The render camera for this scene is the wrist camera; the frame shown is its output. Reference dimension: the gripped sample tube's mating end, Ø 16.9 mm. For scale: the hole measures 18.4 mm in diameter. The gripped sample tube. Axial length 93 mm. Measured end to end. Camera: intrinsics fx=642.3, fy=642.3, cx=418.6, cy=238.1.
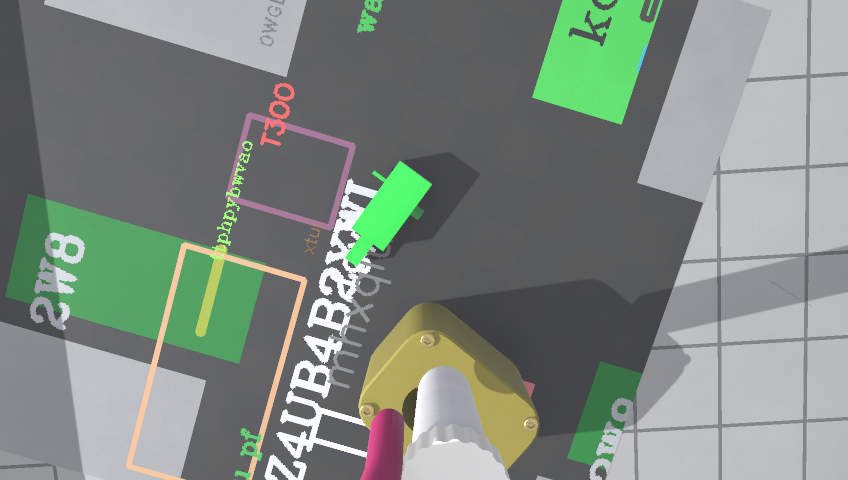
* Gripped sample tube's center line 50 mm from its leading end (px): [447, 433]
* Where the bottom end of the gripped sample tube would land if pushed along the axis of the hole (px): [443, 379]
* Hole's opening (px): [428, 410]
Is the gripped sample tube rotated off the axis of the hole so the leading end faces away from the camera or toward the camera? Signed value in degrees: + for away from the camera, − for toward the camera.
9.2
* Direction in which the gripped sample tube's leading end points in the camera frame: [0.02, 0.03, 1.00]
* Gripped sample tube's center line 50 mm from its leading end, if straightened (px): [450, 466]
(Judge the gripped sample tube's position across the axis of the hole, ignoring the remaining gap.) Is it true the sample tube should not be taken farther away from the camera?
No
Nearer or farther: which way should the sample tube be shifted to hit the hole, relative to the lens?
Farther
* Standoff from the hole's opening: 11.9 mm
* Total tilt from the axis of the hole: 9.2 degrees
